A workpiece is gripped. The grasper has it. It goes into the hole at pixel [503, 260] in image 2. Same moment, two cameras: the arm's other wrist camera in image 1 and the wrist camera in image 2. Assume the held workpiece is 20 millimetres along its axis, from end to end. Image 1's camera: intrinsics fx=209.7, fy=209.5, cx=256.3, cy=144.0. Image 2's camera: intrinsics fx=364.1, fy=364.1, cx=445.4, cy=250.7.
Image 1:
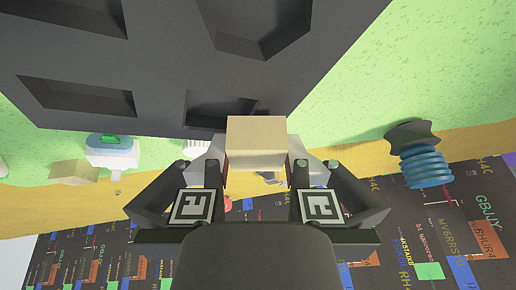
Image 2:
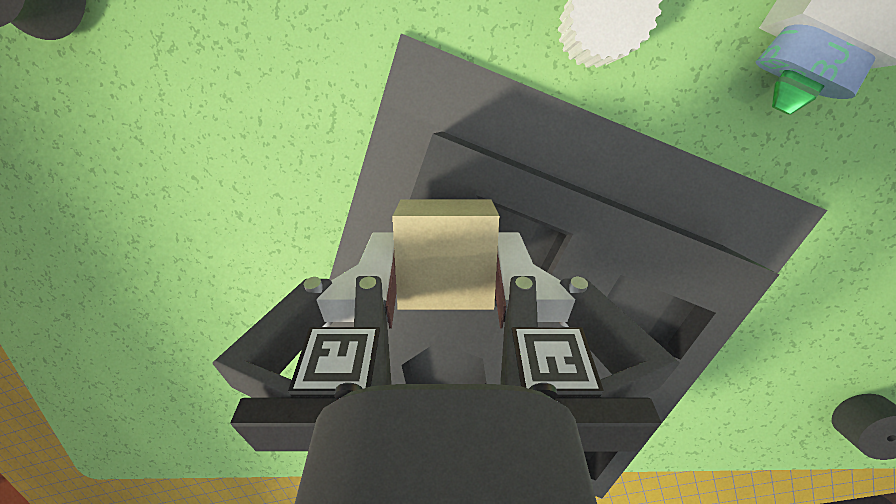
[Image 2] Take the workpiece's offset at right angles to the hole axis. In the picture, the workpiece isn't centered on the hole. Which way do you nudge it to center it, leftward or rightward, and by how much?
Rightward, 21 mm
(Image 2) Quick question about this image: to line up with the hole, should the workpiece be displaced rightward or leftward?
It should be displaced rightward.
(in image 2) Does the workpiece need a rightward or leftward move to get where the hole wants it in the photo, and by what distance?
Rightward, 21 mm
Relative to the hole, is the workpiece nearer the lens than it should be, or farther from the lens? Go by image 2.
Nearer
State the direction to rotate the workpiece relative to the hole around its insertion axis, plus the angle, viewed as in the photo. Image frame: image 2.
clockwise, 21°
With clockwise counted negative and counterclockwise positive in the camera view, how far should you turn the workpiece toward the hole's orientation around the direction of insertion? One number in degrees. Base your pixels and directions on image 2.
-21°
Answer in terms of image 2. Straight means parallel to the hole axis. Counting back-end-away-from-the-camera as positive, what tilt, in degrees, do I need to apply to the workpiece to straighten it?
-2 degrees
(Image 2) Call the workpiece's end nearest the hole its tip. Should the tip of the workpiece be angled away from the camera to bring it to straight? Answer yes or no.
yes
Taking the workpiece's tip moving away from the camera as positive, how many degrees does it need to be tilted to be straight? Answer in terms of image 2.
2°
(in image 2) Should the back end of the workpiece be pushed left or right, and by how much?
Left, 5°
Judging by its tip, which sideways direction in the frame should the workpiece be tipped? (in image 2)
Right
